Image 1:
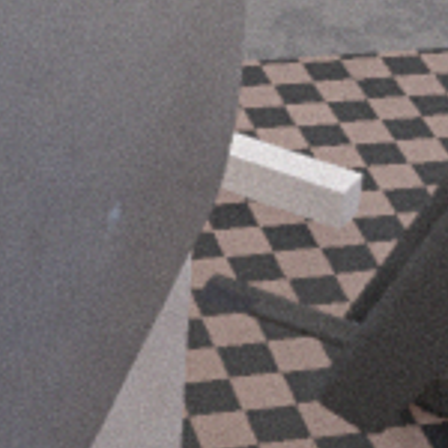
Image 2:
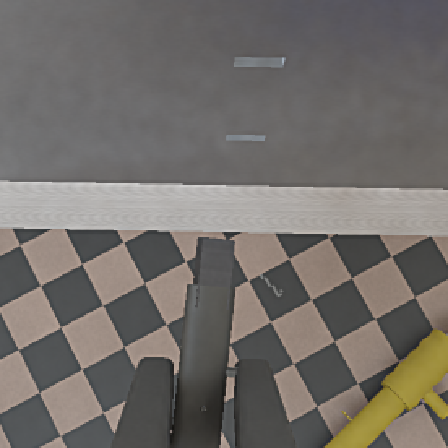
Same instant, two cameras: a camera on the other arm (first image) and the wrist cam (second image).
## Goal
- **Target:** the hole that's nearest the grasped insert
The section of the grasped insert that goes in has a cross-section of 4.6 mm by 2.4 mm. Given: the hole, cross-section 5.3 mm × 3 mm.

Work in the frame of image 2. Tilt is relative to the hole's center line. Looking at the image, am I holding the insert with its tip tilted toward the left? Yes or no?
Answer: No

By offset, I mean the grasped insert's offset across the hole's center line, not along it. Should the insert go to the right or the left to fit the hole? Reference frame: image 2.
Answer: It should go to the right.

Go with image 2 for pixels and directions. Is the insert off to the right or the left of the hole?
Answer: It's off to the left.

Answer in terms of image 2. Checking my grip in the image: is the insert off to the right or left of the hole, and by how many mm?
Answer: Left, 3.8 mm

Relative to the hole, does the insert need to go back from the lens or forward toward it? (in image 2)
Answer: Forward toward the lens, 4.6 mm.

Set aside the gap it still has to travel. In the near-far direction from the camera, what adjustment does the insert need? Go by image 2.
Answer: Move it nearer the camera.

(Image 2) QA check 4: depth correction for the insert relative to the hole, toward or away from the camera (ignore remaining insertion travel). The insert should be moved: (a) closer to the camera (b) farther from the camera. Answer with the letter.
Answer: a

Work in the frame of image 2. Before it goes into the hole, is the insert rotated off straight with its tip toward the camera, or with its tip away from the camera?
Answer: It's rotated with its tip toward the camera.

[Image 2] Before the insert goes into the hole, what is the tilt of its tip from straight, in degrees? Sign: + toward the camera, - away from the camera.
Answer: +7°
